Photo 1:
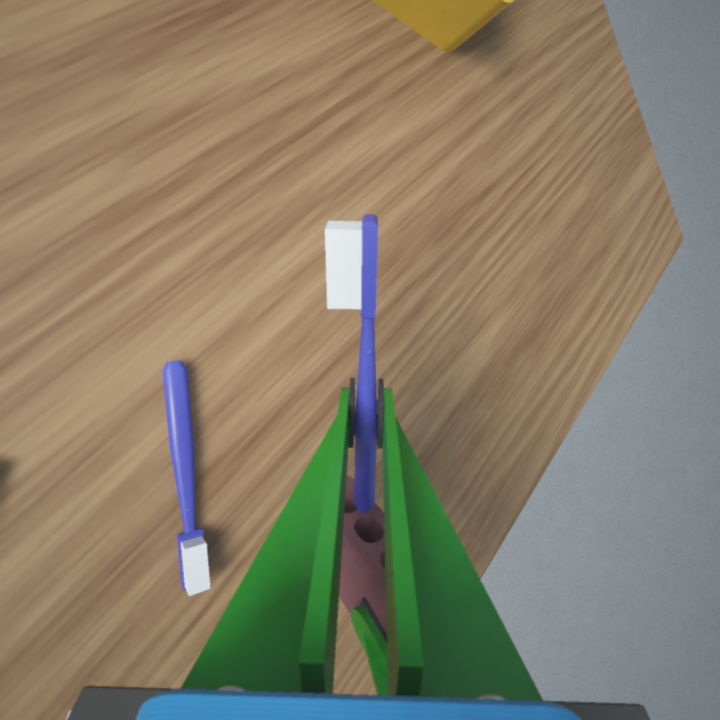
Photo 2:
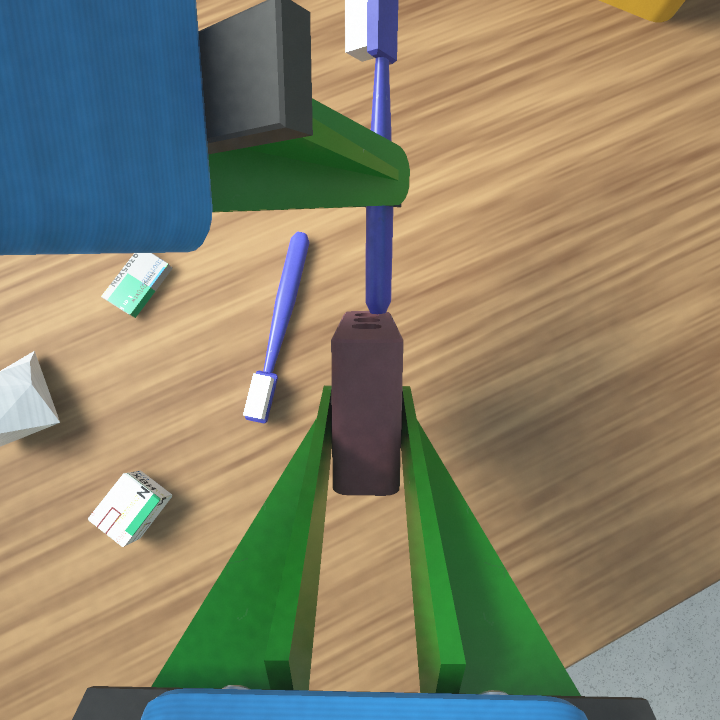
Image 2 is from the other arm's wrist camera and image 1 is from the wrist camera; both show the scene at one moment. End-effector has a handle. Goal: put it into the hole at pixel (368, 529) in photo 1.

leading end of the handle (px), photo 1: (364, 505)
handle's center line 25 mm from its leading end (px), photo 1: (365, 456)
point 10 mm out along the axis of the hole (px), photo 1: (368, 509)
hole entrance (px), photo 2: (366, 319)
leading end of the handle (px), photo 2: (378, 312)
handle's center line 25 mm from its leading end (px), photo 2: (379, 240)
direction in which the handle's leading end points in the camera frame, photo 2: [-0.01, 0.97, 0.26]
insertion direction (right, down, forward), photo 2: [0.00, 0.98, 0.21]
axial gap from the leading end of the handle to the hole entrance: 1.5 mm
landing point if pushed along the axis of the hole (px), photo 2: (378, 317)
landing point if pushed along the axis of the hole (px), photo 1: (364, 508)
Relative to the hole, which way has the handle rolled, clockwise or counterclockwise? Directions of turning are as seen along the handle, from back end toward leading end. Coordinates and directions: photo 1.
clockwise
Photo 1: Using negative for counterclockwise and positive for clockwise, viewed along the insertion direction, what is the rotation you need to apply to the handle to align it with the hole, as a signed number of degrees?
-35°
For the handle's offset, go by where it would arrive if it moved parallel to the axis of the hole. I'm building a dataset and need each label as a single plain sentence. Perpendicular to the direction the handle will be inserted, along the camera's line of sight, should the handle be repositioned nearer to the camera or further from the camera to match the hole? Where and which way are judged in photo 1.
It should be repositioned nearer to the camera.
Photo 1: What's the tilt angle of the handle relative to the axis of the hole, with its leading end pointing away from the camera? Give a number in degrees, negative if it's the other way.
2
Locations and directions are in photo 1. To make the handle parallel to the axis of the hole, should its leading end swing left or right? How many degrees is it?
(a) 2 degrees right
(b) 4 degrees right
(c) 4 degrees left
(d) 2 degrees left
a
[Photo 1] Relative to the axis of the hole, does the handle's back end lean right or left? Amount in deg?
2 degrees right
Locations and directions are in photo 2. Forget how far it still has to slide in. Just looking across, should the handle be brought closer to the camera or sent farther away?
closer
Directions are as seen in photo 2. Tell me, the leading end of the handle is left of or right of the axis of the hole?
right
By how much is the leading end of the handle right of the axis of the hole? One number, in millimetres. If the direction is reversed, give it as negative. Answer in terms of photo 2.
4.0
